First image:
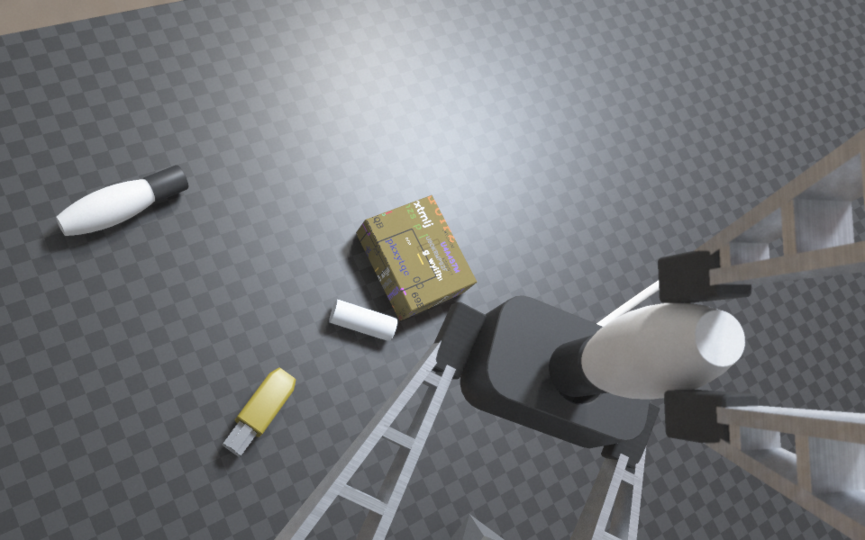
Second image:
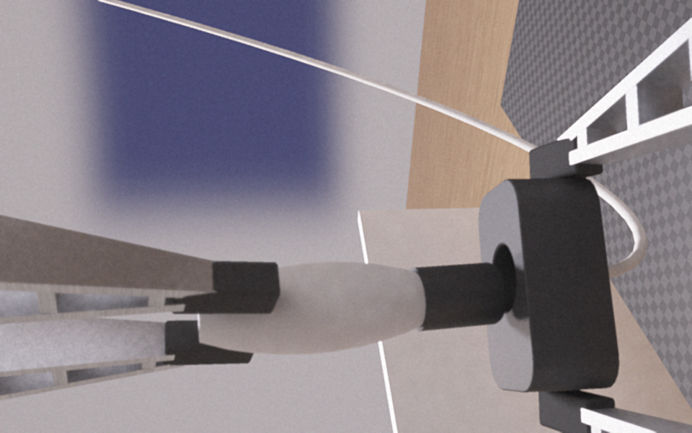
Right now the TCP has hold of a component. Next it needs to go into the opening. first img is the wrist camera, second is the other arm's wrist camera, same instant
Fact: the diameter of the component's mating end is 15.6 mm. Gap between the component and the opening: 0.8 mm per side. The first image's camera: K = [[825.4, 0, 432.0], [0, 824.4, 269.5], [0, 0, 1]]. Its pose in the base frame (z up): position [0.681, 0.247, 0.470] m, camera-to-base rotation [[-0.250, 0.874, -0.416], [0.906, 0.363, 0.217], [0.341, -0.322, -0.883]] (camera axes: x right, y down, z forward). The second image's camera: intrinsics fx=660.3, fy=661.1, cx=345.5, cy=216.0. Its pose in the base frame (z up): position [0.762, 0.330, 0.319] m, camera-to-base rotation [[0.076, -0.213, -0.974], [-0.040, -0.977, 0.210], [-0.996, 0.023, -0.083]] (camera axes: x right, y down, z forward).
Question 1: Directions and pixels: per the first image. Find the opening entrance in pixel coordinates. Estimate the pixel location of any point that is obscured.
(579, 373)

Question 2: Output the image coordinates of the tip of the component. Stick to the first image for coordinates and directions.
(573, 369)

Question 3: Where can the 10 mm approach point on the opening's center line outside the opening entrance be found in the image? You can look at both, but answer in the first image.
(597, 367)

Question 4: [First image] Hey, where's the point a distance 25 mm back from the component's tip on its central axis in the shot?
(613, 360)

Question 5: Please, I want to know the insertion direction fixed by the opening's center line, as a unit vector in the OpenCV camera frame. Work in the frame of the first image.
[-0.33, 0.29, 0.90]

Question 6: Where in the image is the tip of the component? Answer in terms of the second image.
(492, 293)

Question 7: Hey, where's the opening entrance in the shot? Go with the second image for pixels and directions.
(503, 278)

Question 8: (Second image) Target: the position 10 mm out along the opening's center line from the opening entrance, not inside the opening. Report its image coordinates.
(465, 279)

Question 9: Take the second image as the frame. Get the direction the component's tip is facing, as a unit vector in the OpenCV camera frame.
[0.97, -0.05, 0.25]

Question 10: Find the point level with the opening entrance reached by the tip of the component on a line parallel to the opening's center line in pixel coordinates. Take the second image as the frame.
(505, 292)

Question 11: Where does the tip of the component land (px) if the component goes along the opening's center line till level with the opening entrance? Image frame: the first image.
(567, 371)

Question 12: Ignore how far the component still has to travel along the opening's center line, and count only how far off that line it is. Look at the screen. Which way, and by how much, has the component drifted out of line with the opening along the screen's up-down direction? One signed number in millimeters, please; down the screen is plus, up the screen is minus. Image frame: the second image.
+3.7 mm

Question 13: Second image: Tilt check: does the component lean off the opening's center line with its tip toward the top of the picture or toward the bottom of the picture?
up

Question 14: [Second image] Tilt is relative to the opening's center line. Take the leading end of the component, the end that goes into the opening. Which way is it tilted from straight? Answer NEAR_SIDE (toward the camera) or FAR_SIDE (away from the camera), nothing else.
FAR_SIDE

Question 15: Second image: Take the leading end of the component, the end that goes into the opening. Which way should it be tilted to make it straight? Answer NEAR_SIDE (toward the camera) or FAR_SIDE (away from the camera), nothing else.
NEAR_SIDE

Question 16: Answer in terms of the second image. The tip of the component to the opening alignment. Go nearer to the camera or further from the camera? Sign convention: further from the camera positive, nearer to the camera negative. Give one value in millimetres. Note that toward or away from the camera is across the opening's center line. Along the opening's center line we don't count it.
1.1

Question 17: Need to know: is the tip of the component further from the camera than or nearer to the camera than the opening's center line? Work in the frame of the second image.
nearer

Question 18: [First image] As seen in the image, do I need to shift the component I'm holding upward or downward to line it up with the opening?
downward

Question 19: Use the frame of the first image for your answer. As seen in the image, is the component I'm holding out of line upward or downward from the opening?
upward
